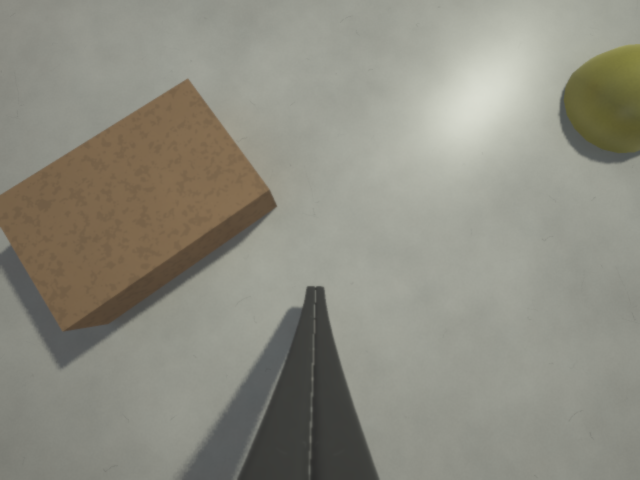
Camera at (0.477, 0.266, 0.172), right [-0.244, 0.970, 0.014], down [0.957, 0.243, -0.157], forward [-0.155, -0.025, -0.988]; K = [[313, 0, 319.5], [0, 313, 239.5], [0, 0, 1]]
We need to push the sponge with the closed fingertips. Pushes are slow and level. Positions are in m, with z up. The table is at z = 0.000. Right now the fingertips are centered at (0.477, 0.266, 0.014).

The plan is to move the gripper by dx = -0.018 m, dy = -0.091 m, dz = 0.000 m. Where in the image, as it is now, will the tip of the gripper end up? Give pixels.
(152, 211)

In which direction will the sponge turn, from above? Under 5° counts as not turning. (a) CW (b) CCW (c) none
c
